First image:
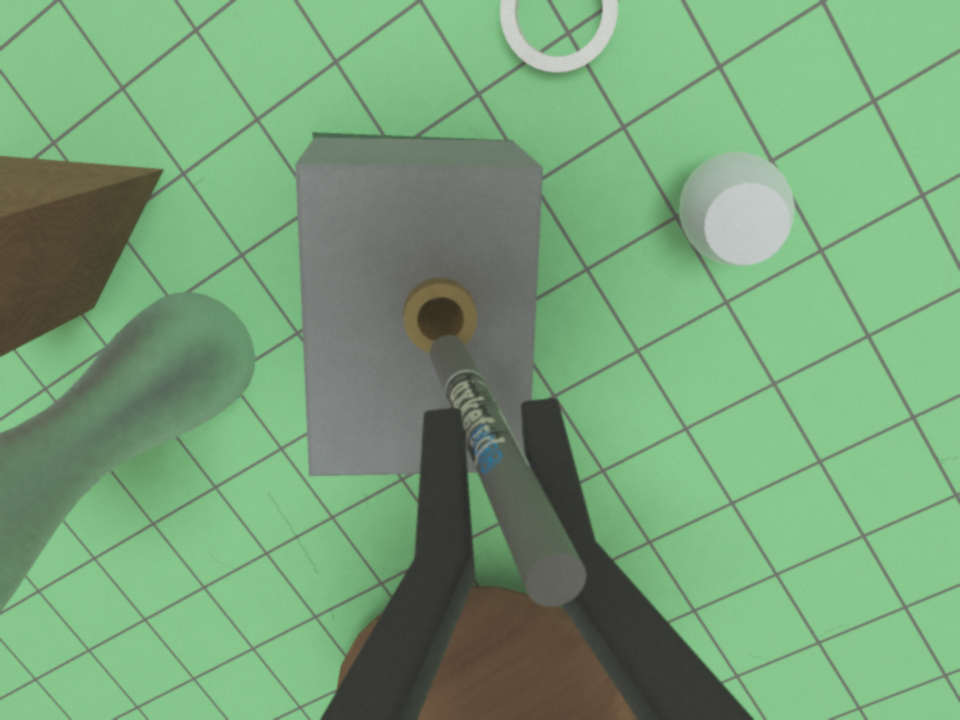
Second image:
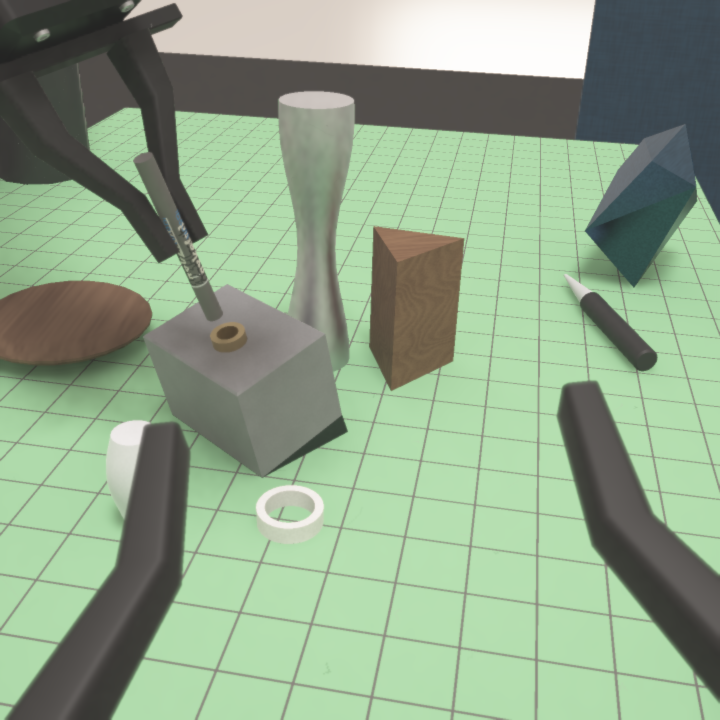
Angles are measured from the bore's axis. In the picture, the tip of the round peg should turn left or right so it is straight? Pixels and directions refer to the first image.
right
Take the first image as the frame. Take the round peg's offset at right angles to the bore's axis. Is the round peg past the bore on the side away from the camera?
Yes
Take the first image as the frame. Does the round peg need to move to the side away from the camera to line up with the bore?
No
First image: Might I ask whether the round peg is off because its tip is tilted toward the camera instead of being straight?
Yes
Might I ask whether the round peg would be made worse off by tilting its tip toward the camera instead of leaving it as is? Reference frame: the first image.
Yes
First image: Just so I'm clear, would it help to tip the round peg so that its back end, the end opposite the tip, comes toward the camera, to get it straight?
Yes
